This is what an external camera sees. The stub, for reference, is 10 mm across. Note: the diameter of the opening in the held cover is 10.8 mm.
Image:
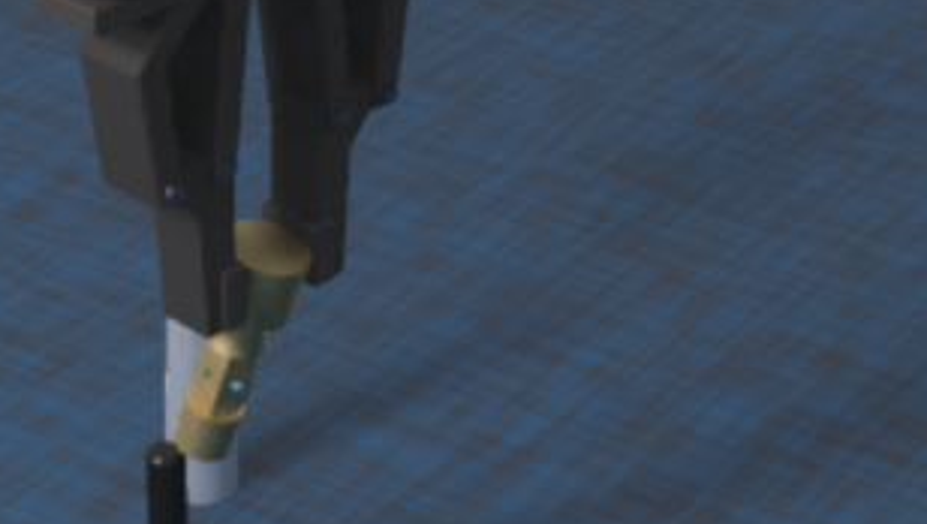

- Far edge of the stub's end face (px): (165, 440)
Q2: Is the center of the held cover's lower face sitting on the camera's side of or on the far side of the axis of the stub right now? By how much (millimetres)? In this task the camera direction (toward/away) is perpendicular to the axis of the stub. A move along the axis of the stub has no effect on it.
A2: 1.9 mm to the camera's side
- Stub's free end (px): (165, 449)
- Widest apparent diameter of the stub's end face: 32 px
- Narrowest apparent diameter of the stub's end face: 18 px
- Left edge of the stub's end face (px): (149, 450)
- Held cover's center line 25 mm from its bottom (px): (228, 362)
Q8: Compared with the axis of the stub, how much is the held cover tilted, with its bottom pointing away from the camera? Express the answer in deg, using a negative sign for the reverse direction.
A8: 6
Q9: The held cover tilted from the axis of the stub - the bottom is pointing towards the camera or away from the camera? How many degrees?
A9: 6 degrees away
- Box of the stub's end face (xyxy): [149, 440, 181, 458]
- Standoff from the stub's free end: 2.9 mm
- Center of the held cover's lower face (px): (201, 443)
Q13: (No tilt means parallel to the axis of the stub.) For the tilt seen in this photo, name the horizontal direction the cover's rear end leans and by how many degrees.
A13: Right, 16°
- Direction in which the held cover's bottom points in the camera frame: [-0.22, 0.75, 0.63]
